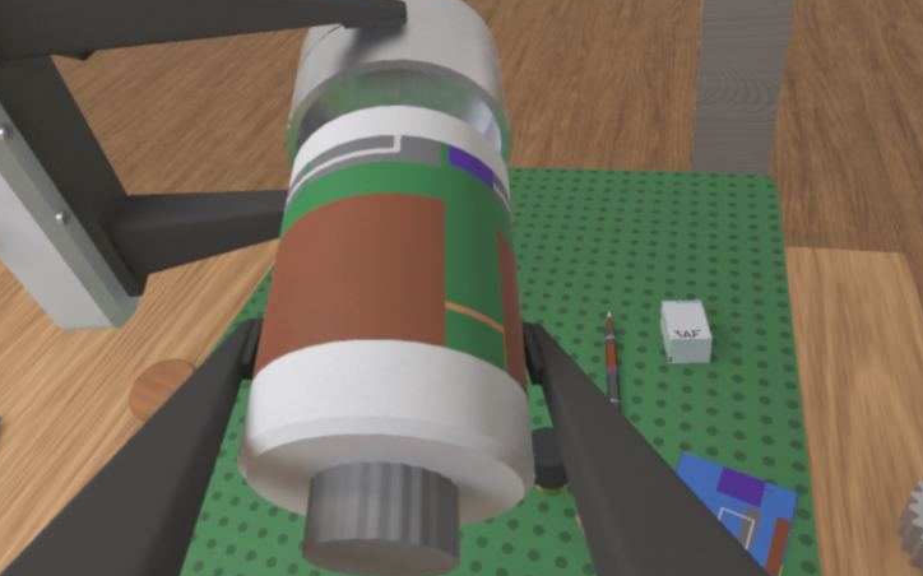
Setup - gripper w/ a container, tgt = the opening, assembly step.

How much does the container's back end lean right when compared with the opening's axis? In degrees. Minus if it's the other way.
-2
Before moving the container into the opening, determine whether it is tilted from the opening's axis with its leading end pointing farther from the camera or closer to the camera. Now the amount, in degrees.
Closer, 1 degree
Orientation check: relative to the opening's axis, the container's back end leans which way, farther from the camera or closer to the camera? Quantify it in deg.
Farther, 1 degree
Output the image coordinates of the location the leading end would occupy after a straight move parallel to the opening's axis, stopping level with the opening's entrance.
(399, 141)
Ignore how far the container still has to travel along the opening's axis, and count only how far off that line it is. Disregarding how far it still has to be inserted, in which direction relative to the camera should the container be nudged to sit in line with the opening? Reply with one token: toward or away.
away
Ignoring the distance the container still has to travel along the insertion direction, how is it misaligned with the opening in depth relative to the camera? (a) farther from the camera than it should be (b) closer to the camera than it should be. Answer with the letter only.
b
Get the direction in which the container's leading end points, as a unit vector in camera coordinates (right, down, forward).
[0.06, -0.77, 0.64]
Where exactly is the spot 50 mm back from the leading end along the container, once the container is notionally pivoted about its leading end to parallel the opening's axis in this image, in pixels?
(398, 357)
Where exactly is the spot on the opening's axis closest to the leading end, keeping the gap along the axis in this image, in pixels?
(397, 194)
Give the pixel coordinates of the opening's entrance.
(398, 153)
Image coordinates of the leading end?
(399, 183)
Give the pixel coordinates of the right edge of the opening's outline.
(500, 153)
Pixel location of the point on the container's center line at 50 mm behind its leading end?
(390, 359)
